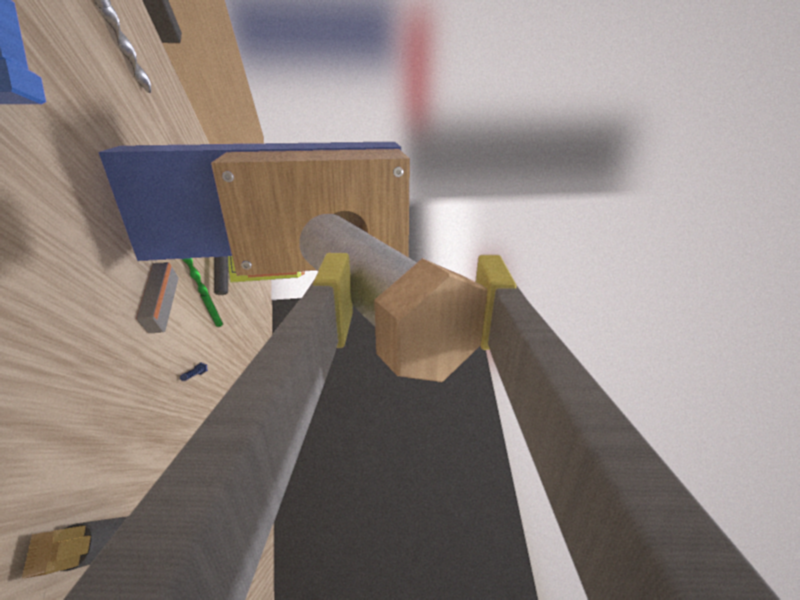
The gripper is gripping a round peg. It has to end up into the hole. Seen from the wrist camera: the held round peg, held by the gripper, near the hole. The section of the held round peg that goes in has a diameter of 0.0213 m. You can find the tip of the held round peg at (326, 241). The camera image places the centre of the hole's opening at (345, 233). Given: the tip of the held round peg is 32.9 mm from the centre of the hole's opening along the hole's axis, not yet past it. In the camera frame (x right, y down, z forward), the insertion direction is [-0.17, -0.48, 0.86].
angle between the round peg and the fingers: 33 degrees
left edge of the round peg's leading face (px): (299, 246)
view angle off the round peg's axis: 27 degrees
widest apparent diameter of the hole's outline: 46 px
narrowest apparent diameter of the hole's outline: 43 px
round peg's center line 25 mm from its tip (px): (354, 262)
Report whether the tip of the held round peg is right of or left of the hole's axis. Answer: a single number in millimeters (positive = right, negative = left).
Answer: -8.2
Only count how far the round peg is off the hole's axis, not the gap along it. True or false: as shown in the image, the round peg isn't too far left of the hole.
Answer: False
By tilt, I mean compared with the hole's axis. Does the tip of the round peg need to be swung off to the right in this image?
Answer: Yes.
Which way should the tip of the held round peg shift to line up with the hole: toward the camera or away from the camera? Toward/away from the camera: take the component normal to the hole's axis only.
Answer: away
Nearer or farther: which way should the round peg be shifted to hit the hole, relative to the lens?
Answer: Farther
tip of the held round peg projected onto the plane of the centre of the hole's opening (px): (326, 216)
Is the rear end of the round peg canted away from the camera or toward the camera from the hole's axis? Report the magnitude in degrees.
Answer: 1 degree toward
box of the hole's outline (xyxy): [322, 210, 368, 254]
